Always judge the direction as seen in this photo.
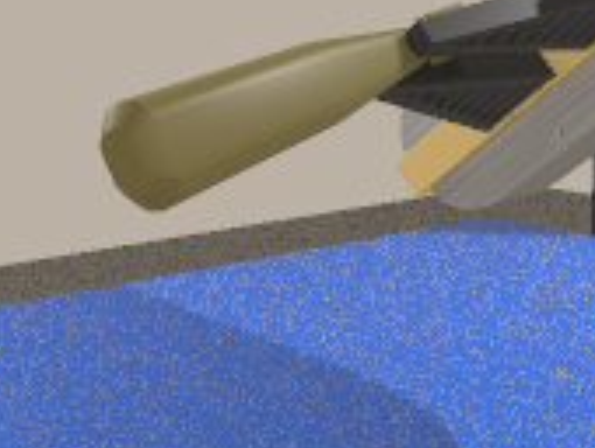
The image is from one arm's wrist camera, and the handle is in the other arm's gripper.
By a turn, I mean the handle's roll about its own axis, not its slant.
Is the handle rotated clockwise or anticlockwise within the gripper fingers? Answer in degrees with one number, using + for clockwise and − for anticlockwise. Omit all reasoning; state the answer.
+19
